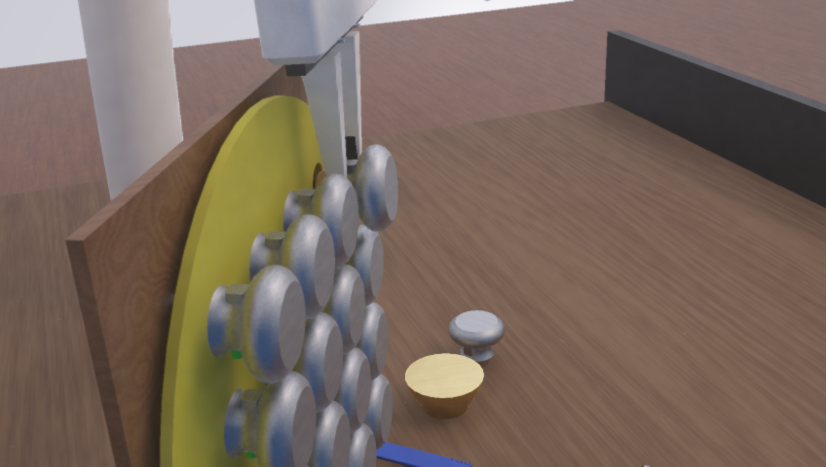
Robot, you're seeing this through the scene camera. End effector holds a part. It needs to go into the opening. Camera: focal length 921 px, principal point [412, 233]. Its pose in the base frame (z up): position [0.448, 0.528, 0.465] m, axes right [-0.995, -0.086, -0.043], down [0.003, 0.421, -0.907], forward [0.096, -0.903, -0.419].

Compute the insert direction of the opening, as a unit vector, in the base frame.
[1.00, -0.08, 0.00]

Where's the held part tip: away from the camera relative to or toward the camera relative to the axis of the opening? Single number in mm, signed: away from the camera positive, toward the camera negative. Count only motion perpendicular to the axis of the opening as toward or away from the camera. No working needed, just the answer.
-5

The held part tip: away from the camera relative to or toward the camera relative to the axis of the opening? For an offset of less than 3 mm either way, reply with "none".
toward

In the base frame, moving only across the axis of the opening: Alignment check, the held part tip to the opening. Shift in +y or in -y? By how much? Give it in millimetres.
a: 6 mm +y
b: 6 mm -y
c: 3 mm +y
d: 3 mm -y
b

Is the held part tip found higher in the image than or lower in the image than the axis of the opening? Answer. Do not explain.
lower

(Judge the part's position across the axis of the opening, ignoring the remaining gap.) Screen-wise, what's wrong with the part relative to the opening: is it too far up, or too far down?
It's too far down on the screen.

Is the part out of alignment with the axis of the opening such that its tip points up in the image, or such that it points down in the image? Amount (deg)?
down, 2.7°

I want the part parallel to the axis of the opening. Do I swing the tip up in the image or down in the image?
up

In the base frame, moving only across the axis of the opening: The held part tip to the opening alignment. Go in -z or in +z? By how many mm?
+z, 2 mm

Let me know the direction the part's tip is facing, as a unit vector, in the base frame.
[1.00, -0.08, -0.05]

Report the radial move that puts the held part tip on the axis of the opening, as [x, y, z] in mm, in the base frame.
[-0.5, -6.1, 1.7]

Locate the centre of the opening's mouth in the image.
[318, 182]

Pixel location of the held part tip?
[320, 189]

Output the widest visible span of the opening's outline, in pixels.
37 px

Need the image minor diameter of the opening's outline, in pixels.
10 px

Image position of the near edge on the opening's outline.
[313, 182]

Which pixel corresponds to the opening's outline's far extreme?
[323, 182]

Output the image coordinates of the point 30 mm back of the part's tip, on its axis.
[374, 188]

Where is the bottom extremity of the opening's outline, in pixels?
[318, 201]

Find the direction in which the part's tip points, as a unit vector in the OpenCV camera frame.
[-0.98, 0.01, 0.18]

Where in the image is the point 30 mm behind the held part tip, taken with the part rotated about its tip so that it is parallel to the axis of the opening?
[374, 190]

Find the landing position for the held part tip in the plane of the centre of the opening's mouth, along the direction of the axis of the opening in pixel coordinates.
[315, 189]
